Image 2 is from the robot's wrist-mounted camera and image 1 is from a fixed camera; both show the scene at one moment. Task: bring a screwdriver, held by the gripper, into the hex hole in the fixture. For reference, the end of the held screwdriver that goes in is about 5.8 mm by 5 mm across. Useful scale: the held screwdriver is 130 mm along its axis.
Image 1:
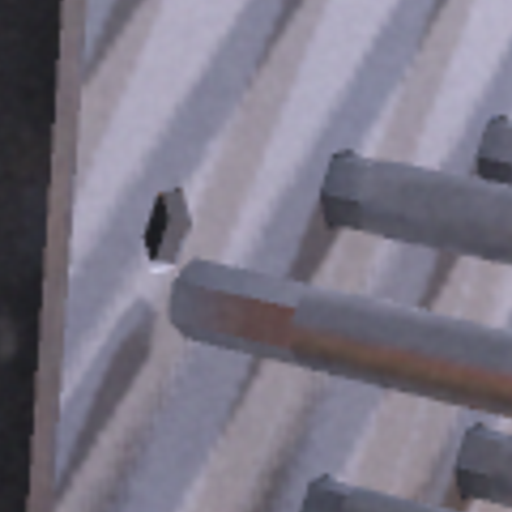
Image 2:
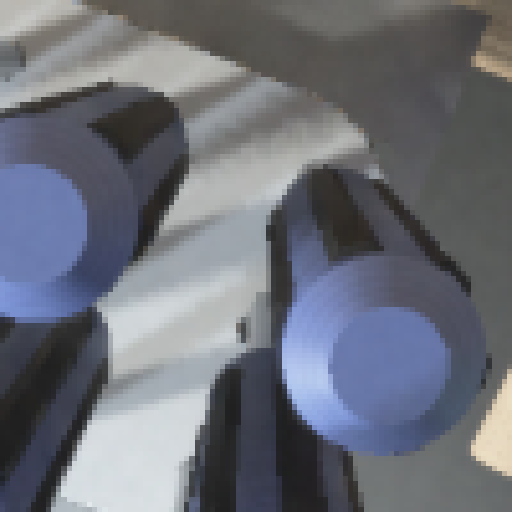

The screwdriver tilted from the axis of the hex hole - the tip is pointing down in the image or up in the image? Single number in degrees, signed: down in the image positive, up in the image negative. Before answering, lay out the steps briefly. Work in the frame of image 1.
Tip at (184, 297)
20 mm back along its center line: (443, 358)
If it were straight, that would be at (443, 358)
The difference has a component of 0.0 px down in the image
At about 14.89 px/mm, that's 0.0 / 14.89 = 0.0 mm
Its tail end leans asin(0.0 / 20) = 0° that way
Answer: 0
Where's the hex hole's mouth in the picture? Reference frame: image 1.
(167, 230)
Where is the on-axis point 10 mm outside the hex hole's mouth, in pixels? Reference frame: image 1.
(293, 258)
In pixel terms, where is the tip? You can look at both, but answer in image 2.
(267, 307)
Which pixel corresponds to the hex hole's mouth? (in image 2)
(255, 330)
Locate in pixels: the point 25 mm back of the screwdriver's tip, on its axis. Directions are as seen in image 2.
(268, 341)
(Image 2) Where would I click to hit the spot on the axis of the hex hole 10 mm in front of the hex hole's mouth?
(255, 344)
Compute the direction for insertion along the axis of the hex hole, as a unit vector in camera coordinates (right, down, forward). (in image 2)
[0.00, -0.12, 0.99]
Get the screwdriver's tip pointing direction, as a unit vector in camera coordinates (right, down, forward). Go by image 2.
[0.00, -0.12, 0.99]
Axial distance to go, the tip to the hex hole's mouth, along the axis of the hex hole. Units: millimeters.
1.8 mm
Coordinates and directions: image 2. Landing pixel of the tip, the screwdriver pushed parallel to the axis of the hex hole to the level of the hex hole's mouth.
(267, 305)
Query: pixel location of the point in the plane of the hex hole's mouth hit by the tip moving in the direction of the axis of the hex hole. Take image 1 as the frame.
(162, 291)
